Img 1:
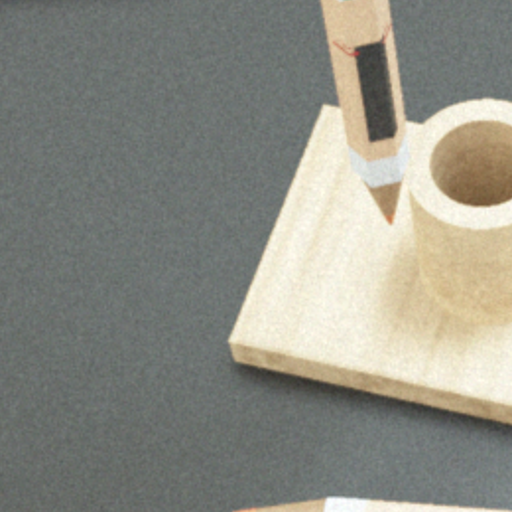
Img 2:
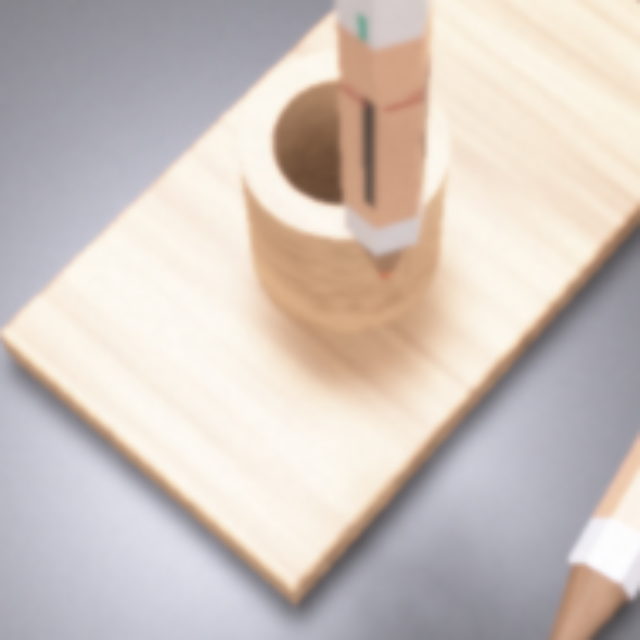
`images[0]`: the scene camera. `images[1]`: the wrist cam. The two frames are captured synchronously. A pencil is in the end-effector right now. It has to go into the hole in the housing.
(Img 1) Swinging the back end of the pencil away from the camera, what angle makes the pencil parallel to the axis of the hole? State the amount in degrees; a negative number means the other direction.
-1
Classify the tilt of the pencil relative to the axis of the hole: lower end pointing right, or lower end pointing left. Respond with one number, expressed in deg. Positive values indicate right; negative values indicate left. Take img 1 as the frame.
0
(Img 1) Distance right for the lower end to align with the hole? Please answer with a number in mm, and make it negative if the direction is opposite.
15.1
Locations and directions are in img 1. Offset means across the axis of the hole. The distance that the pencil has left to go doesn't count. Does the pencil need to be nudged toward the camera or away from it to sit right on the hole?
Away from it
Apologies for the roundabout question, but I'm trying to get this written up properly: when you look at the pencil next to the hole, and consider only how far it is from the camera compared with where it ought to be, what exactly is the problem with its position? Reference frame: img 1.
It's too close to the camera
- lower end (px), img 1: (390, 222)
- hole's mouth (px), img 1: (483, 163)
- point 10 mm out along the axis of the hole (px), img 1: (479, 123)
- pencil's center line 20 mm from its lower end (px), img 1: (377, 142)
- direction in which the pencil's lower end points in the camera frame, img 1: [0.07, 0.54, 0.84]
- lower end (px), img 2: (384, 276)
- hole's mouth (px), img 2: (344, 141)
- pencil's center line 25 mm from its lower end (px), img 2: (384, 172)
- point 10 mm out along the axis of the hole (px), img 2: (343, 98)
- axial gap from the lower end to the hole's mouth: 1.4 mm
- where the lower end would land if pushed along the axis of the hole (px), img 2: (384, 281)
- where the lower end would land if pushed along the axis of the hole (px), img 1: (391, 228)
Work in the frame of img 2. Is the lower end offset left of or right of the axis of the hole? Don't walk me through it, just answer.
right
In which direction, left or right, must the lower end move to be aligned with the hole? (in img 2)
left
